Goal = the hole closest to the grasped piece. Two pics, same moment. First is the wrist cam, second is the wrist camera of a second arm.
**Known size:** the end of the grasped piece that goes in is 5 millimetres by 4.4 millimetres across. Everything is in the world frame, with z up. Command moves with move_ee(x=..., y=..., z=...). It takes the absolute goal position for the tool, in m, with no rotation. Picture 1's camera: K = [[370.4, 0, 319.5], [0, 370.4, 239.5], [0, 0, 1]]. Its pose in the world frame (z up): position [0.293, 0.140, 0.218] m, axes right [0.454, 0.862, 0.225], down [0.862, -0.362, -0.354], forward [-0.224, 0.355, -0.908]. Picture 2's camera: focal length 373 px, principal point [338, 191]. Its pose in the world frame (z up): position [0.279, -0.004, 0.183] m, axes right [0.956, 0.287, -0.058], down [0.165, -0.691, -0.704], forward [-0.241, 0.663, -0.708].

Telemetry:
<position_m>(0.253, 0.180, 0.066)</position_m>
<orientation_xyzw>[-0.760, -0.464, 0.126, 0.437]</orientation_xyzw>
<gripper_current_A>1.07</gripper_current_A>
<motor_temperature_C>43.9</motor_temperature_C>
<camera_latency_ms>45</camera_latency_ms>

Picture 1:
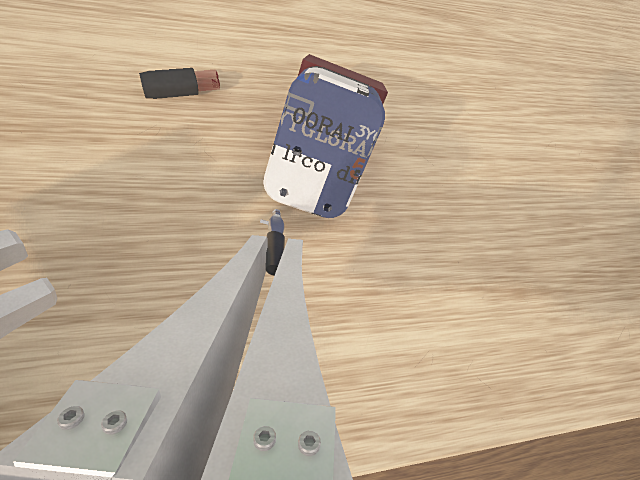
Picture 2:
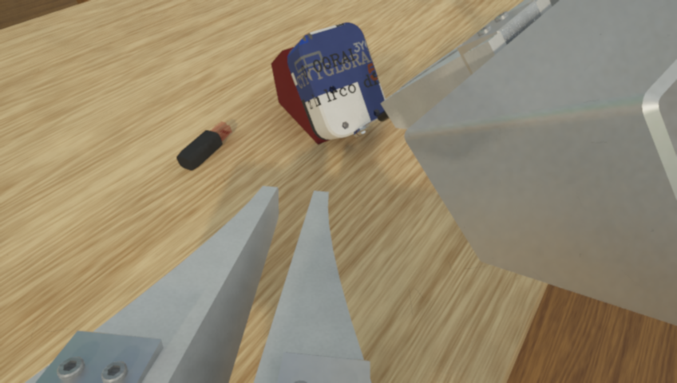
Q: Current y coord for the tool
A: 0.180 m
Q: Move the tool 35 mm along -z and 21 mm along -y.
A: move_ee(x=0.253, y=0.159, z=0.031)
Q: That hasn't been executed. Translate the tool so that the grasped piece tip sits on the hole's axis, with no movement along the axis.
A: move_ee(x=0.250, y=0.183, z=0.072)
